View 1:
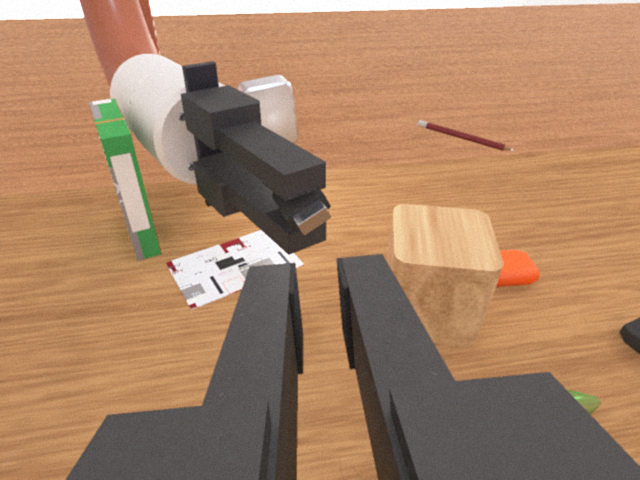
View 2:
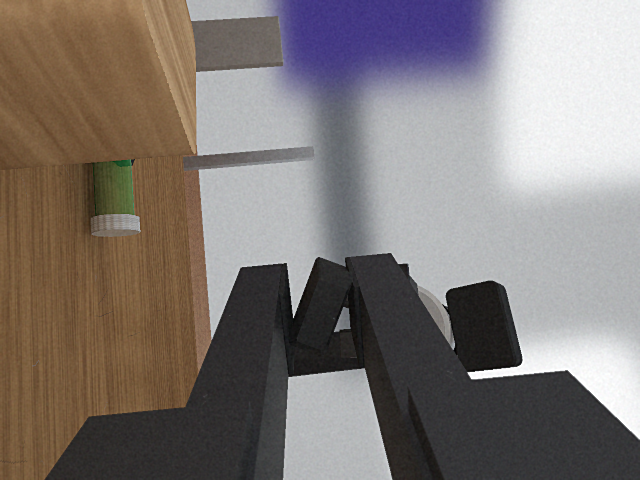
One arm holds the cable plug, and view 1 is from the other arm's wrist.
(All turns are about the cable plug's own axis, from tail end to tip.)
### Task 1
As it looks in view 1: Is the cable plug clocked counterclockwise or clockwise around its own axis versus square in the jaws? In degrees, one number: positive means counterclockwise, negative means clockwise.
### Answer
25.9
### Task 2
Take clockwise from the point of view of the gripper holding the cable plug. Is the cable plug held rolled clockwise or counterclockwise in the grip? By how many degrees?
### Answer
Clockwise, 25.9°
